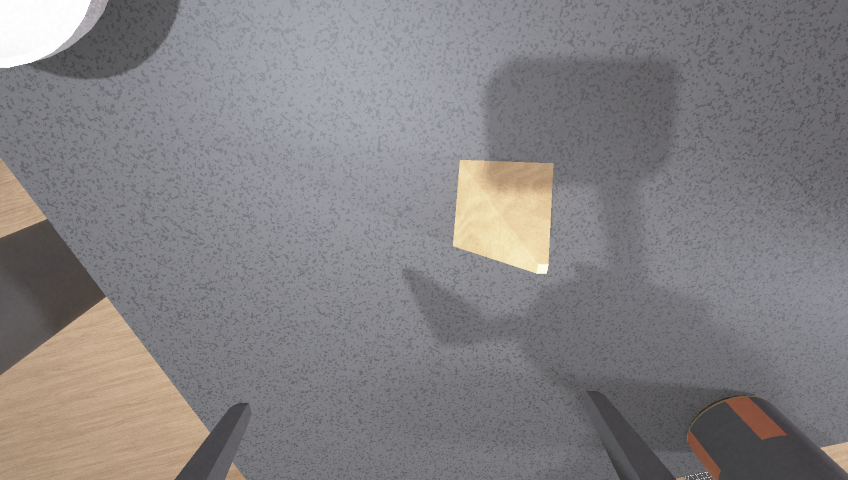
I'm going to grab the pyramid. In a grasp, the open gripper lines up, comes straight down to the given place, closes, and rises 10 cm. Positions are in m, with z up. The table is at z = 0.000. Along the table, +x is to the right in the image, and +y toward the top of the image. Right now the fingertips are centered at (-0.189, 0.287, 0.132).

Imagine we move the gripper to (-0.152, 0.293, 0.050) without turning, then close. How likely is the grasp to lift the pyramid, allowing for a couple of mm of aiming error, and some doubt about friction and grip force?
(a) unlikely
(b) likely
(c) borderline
b

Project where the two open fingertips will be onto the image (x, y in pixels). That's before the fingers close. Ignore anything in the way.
(405, 241) and (591, 237)

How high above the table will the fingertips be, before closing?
0.050 m

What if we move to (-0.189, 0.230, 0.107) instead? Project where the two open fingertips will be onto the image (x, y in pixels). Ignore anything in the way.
(306, 465) and (529, 456)

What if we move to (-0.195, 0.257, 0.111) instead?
(273, 423) and (525, 414)
